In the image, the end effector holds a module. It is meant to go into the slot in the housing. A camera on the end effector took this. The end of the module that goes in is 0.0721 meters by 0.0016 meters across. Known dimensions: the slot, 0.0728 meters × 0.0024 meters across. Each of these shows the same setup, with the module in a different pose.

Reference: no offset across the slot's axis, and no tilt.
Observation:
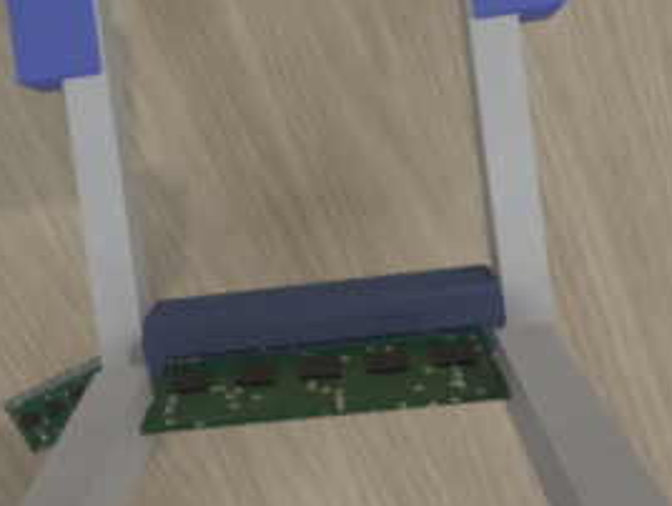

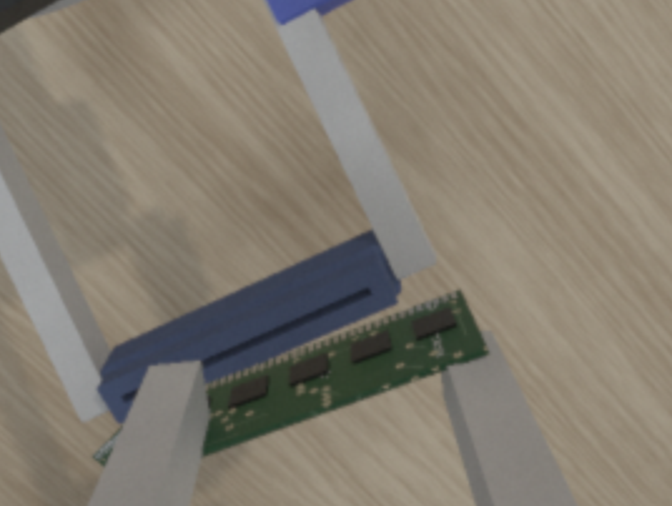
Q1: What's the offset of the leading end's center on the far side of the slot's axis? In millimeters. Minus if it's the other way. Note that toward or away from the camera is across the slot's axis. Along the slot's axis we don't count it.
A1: -14
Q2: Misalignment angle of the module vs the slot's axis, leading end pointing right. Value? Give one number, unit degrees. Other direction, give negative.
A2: -0.9
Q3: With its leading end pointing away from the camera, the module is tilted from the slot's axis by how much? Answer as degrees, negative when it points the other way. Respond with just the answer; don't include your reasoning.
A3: 2.5
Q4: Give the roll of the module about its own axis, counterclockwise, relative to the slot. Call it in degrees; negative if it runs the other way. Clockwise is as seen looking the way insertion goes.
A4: -4.0
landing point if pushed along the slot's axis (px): (314, 309)
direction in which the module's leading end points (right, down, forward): [0.05, -0.27, 0.96]
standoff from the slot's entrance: 22 mm

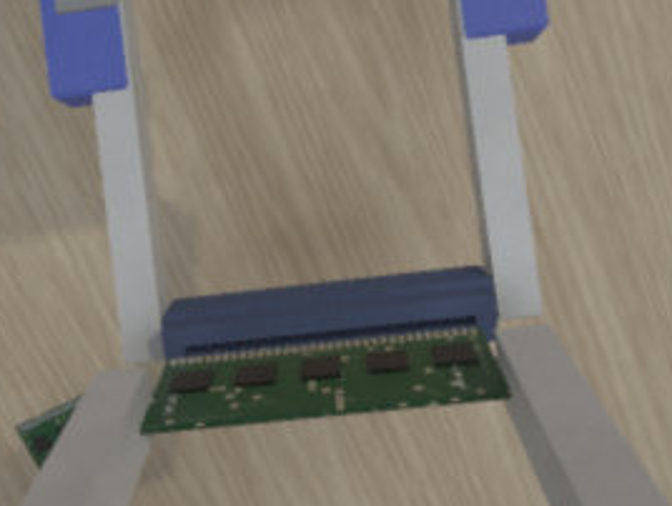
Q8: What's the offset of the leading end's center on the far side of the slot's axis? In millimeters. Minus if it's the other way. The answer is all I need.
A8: -3
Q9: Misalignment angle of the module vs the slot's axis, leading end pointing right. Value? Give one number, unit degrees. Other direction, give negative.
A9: -0.2
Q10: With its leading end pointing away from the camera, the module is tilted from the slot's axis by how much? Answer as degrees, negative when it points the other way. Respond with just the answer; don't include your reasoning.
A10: -3.8
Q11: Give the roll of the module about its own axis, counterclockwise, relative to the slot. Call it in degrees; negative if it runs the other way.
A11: 0.0
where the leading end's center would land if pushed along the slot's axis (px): (321, 324)
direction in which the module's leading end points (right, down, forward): [0.05, -0.27, 0.96]
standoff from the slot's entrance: 16 mm
